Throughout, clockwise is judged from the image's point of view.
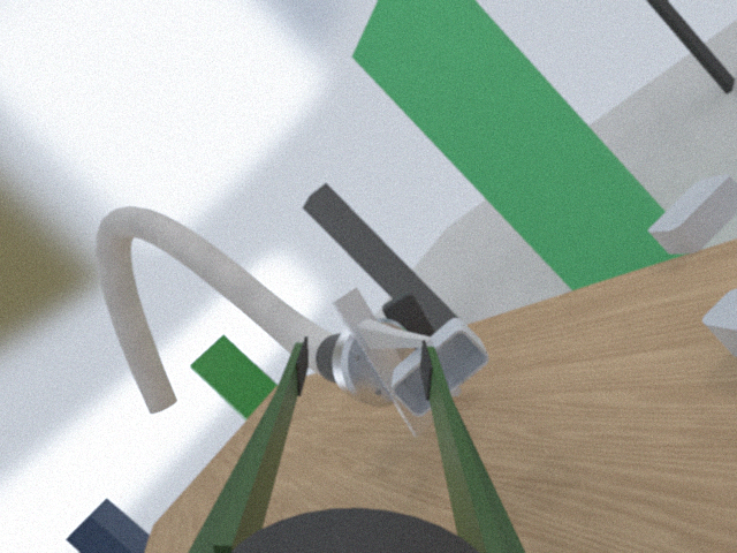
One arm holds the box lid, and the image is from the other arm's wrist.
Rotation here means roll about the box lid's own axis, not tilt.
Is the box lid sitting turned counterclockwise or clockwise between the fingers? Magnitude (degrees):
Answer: counterclockwise, 13°

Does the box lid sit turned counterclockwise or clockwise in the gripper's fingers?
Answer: counterclockwise
